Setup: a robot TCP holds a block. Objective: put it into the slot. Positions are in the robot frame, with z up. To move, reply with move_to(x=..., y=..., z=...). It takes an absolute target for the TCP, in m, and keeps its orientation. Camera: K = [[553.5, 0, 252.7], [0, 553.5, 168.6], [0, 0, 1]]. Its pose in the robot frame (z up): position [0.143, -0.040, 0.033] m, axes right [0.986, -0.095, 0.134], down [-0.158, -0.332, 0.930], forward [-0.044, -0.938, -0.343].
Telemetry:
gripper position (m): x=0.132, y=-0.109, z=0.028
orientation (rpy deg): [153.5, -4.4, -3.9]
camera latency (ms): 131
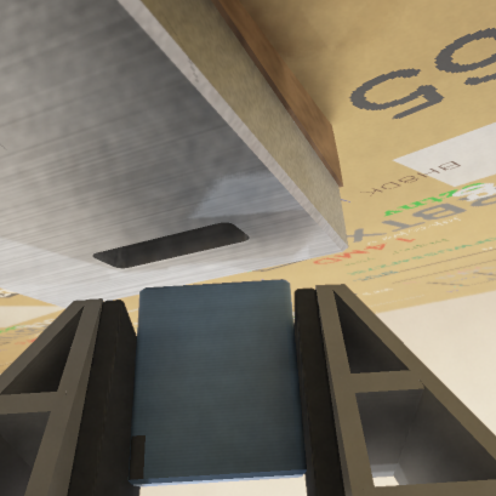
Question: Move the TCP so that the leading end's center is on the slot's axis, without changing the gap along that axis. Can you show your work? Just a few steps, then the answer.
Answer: Now at x=0.132, y=-0.109, z=0.028
Move by x=-0.005, y=0.005, z=-0.001
x: 0.132 - 0.005 = 0.127
y: -0.109 + 0.005 = -0.104
z: 0.028 - 0.001 = 0.027
Answer: move_to(x=0.127, y=-0.104, z=0.027)
